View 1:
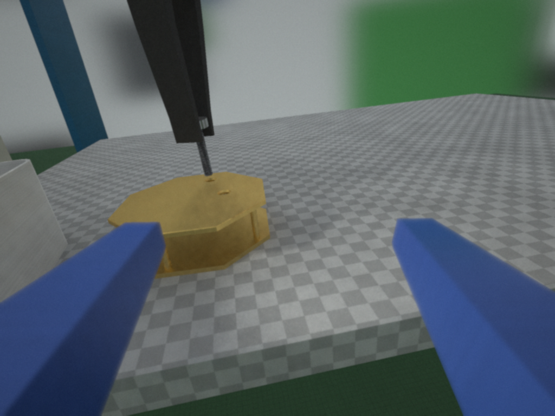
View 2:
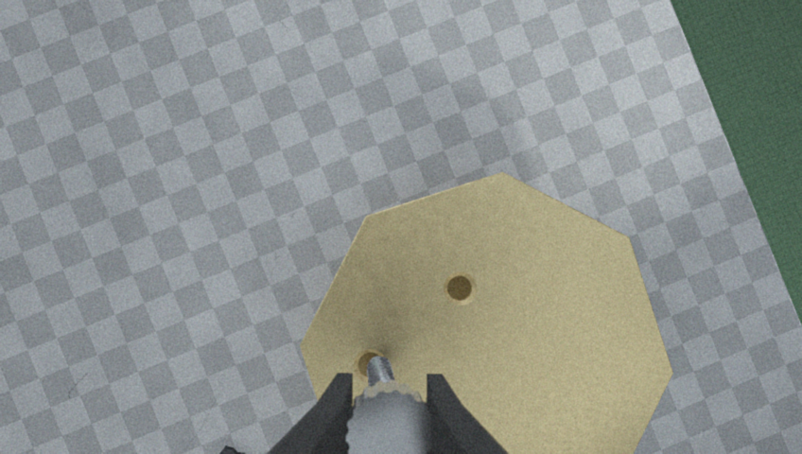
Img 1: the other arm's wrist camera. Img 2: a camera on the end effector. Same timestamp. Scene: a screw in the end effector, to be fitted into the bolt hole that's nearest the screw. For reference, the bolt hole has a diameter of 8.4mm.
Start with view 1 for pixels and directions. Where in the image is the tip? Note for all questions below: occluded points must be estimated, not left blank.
x=208, y=174
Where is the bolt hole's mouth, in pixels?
x=210, y=179
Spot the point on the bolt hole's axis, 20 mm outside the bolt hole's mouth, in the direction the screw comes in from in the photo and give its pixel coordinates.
x=206, y=158
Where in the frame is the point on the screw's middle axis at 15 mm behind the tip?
x=204, y=159
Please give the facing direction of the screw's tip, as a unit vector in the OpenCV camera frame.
[0.12, 0.87, 0.48]
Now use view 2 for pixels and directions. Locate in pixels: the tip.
x=379, y=367
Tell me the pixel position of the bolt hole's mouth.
x=370, y=366
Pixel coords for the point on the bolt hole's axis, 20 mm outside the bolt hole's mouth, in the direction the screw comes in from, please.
x=367, y=385
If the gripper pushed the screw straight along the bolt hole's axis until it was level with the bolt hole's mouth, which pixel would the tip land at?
x=379, y=362
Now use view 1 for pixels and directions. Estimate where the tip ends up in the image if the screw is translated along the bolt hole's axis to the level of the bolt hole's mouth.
x=209, y=181
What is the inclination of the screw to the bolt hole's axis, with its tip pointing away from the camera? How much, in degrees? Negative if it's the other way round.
4
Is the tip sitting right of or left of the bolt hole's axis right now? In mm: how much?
0.5 mm left
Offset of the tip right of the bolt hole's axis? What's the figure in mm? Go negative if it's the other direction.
-0.5
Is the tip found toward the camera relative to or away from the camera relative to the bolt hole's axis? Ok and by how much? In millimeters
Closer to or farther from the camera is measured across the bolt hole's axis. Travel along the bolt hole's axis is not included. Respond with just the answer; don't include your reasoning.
3.2 mm toward
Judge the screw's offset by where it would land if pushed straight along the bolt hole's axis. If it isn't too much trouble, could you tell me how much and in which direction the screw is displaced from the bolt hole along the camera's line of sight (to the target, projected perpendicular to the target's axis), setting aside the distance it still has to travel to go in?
3.2 mm toward the camera
